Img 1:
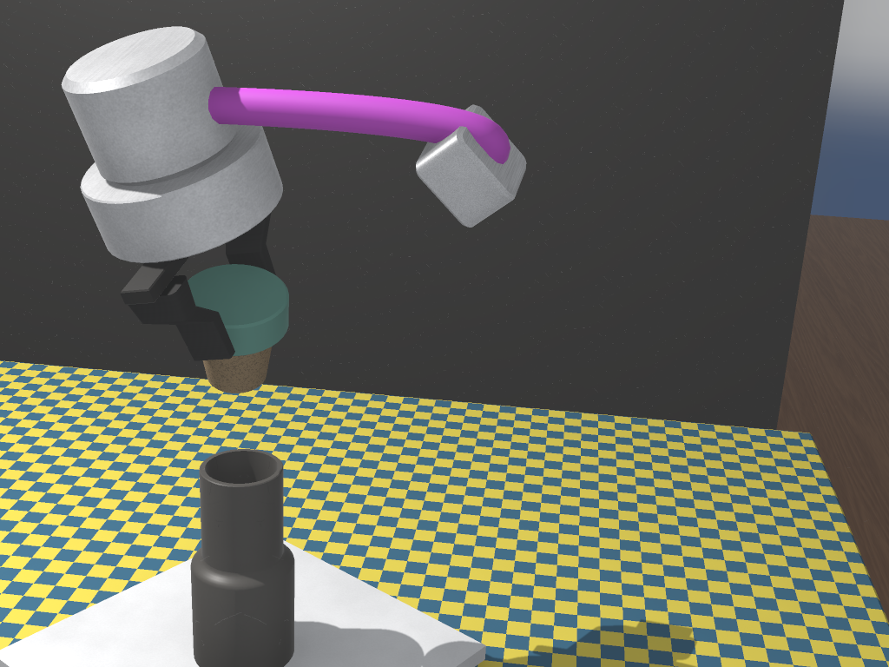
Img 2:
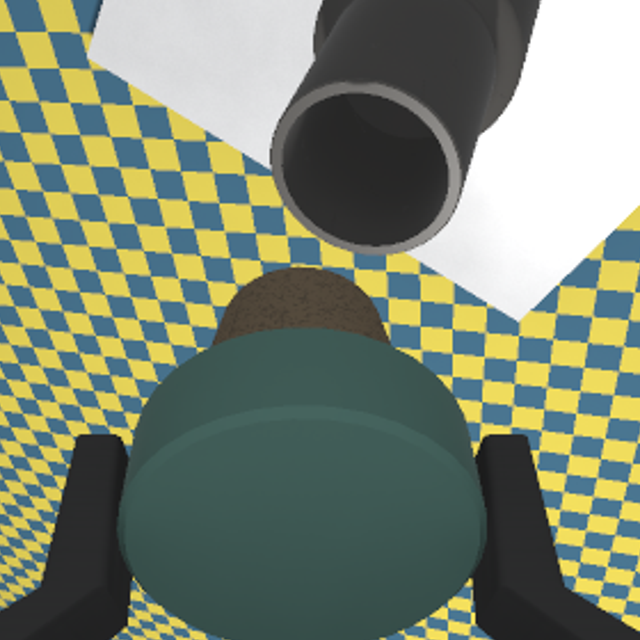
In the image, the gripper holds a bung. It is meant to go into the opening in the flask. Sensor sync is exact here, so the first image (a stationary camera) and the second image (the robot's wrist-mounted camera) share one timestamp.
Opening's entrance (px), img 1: (241, 466)
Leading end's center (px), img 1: (236, 374)
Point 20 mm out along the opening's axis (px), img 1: (240, 426)
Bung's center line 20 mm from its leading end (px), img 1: (235, 338)
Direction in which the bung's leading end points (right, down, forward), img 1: [-0.08, 0.79, 0.61]
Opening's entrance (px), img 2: (363, 174)
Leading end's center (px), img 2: (301, 336)
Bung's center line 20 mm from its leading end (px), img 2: (301, 420)
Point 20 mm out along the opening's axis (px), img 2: (336, 236)
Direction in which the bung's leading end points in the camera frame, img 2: [0.00, -0.68, 0.74]
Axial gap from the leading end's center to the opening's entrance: 45 mm
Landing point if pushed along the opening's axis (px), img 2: (367, 180)
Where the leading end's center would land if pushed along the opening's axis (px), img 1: (238, 467)
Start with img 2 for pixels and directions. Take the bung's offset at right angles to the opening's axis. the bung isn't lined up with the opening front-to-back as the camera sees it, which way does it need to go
forward, toward the camera
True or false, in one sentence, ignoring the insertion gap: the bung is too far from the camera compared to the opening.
True, it is too far from the camera.
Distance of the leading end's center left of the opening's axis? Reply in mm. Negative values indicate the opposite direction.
-1
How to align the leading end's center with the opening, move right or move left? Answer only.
Left
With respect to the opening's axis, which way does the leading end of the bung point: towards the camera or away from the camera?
Away
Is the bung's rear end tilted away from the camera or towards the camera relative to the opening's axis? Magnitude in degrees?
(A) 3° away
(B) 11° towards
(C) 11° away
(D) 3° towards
B
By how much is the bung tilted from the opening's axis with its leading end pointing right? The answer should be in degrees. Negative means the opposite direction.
-14
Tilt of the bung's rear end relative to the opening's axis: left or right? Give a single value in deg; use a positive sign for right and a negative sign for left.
14
